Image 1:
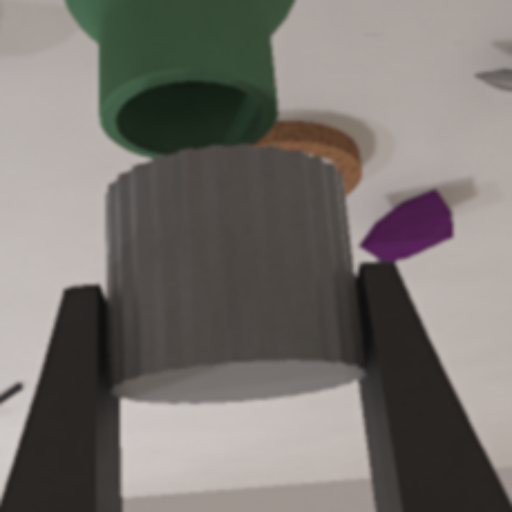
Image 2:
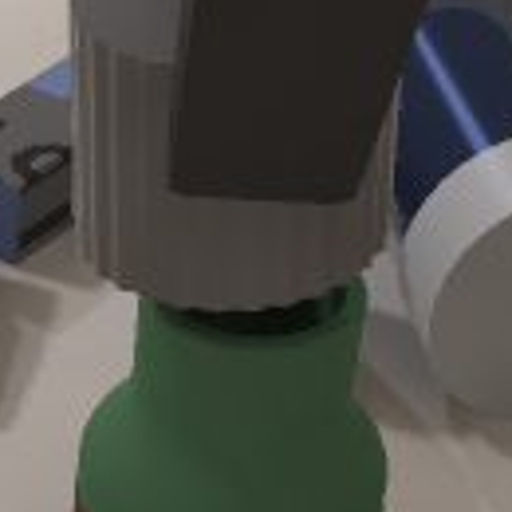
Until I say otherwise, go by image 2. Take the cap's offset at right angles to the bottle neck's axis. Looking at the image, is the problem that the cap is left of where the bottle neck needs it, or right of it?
It's left of it.
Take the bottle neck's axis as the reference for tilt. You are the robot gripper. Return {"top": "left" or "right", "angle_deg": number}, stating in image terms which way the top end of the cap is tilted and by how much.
{"top": "left", "angle_deg": 4}
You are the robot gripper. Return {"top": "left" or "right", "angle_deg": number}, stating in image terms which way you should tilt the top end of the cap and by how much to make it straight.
{"top": "right", "angle_deg": 4}
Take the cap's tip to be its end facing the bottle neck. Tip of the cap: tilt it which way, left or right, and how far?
4° to the left
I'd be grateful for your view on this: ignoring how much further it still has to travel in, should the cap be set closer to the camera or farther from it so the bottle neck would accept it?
farther
